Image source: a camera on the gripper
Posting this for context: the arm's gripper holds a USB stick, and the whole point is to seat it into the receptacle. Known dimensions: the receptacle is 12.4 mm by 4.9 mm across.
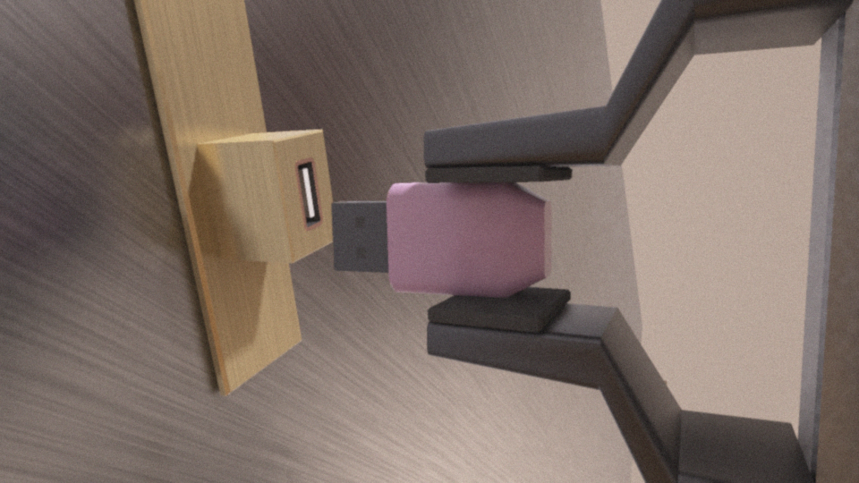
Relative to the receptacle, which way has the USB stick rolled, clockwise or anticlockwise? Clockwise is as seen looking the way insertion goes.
clockwise
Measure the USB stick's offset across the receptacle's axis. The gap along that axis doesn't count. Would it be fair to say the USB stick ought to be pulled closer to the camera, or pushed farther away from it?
pushed
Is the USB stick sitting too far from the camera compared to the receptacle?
No
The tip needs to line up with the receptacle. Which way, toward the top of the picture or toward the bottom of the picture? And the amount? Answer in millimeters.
7.7 mm up
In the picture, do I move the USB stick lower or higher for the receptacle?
Move it higher in the picture.
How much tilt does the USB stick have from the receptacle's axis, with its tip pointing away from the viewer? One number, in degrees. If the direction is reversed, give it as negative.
-3.4
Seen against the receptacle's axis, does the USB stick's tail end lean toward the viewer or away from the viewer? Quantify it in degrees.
3.4° away
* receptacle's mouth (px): (309, 194)
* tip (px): (338, 235)
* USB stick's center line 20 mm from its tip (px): (443, 237)
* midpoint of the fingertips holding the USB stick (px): (452, 238)
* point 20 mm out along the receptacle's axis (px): (399, 194)
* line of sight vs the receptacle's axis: 53.6°
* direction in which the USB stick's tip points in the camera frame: [-0.93, -0.02, 0.36]
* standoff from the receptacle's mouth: 11.6 mm
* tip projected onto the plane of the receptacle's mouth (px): (285, 233)
